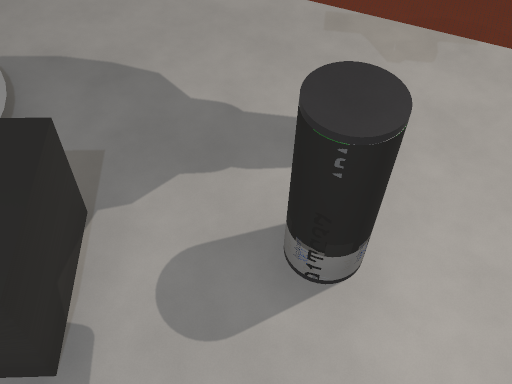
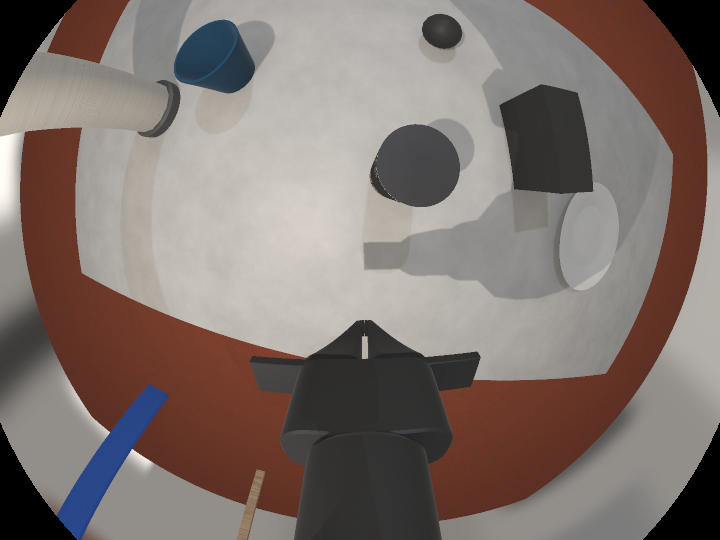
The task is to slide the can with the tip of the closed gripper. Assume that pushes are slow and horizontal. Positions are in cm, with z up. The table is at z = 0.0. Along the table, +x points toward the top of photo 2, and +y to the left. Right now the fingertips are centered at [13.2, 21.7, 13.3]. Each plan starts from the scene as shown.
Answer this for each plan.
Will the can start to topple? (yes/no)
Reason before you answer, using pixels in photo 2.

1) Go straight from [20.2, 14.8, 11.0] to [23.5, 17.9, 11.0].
Center of mass: [402, 172]
Path: [456, 221] to [419, 175]
The push is 11.0 cm up, and the edge of the base is 2.6 cm past the center of mass.
Tipping takes table friction over about 0.2, and most tables have more.
Answer: yes

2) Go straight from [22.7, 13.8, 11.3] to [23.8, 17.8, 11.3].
Center of mass: [402, 172]
Path: [472, 190] to [421, 170]
The push is 11.3 cm up, and the edge of the base is 2.6 cm past the center of mass.
Tipping takes table friction over about 0.2, and most tables have more.
Answer: yes
